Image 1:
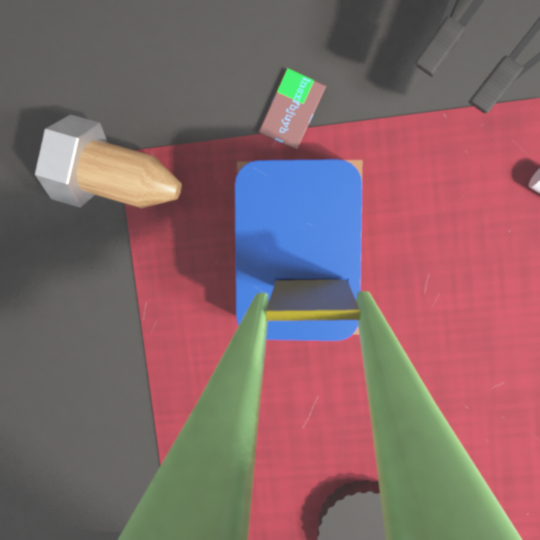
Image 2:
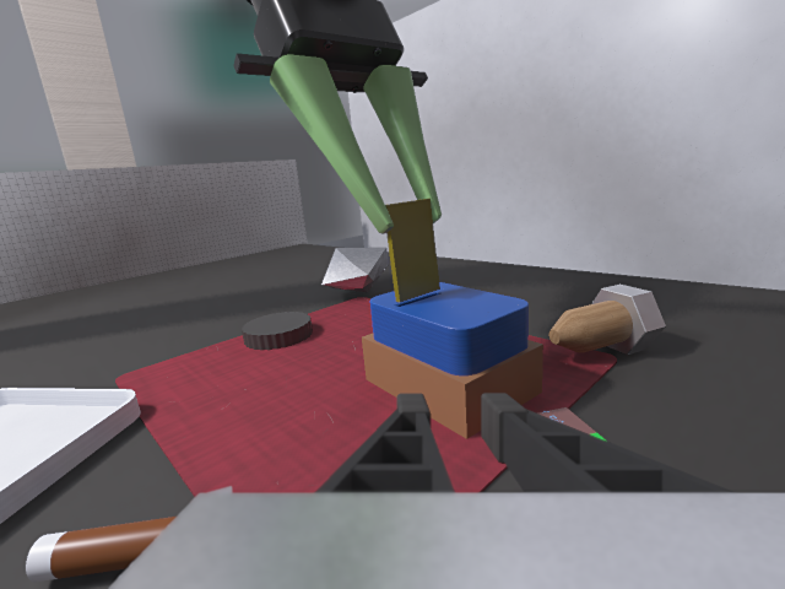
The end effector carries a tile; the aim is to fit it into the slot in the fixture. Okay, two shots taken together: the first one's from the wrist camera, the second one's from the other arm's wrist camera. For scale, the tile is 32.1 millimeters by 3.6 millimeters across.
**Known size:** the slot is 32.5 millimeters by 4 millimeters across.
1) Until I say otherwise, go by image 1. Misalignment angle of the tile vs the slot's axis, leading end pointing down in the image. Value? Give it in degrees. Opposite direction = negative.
-4

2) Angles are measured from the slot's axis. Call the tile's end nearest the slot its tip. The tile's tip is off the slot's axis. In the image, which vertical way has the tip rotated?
Up

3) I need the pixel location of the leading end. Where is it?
(311, 283)

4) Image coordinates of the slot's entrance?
(311, 283)

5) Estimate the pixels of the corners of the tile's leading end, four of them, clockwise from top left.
(275, 280), (347, 279), (347, 287), (275, 288)

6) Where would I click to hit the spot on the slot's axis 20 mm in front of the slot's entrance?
(311, 289)

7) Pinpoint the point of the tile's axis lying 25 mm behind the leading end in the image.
(311, 296)

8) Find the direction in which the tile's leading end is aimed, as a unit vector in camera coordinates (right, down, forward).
[0.08, -0.17, 0.98]

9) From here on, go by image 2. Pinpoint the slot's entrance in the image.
(418, 299)

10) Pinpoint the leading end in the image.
(418, 295)

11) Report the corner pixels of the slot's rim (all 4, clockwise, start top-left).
(395, 305), (436, 292), (441, 293), (399, 306)

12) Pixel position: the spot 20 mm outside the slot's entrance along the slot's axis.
(416, 265)

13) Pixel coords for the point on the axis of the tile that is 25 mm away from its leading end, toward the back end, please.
(413, 253)

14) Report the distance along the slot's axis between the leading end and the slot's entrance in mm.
2 mm

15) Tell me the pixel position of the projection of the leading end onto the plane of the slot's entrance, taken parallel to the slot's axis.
(419, 299)

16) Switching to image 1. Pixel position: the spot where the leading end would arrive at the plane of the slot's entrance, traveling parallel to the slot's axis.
(311, 283)
